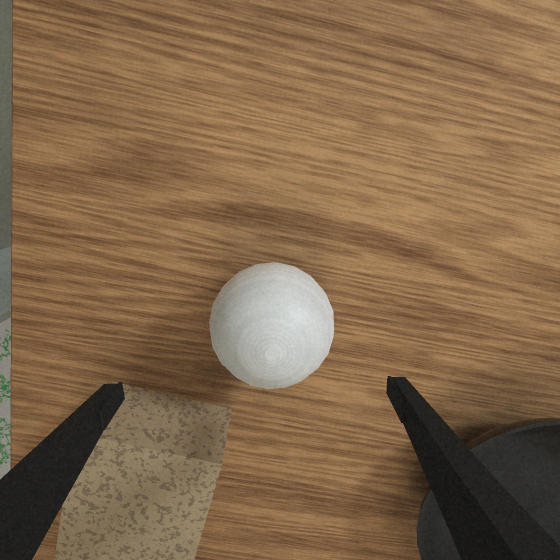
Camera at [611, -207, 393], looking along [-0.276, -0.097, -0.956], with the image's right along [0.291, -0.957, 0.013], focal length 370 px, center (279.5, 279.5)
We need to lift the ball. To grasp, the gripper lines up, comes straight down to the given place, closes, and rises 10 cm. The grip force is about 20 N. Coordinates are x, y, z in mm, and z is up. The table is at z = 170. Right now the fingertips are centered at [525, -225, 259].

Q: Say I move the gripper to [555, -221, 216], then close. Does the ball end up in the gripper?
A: No

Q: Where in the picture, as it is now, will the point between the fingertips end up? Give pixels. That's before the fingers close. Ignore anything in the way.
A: [269, 287]

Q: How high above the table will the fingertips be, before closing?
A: 46 mm
